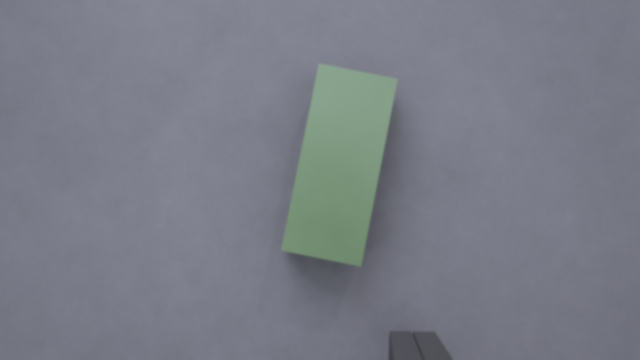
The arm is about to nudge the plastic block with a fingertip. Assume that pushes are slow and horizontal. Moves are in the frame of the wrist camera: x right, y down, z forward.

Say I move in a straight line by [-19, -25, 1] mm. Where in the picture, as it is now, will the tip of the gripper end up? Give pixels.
[335, 249]

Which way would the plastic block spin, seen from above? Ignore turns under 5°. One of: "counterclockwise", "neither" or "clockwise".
clockwise
